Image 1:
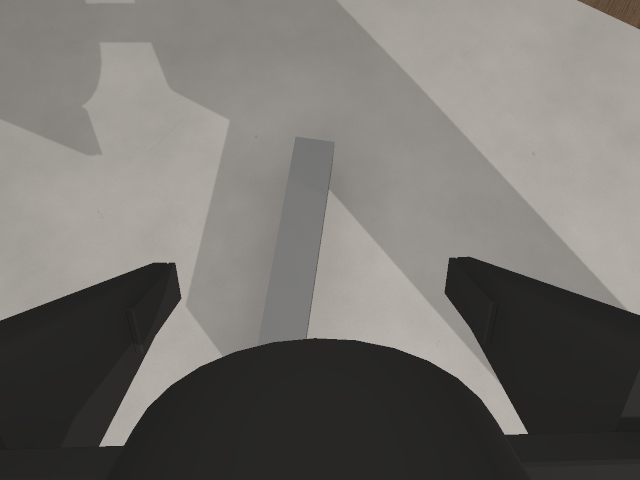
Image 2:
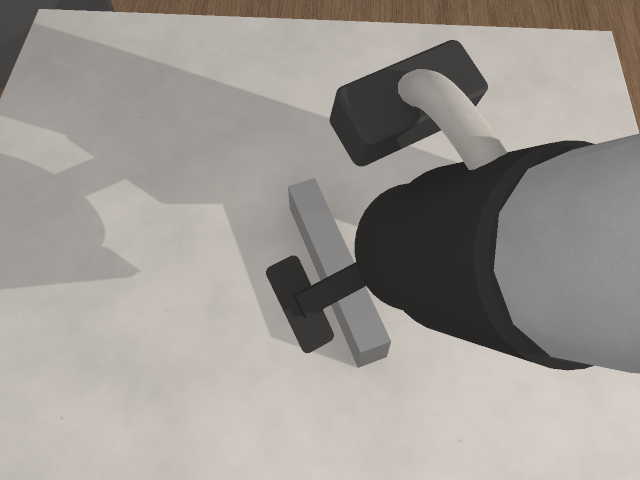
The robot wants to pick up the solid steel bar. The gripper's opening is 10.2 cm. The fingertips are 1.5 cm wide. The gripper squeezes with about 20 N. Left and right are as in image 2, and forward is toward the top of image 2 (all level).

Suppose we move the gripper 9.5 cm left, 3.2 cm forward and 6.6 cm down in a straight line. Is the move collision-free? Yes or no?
No
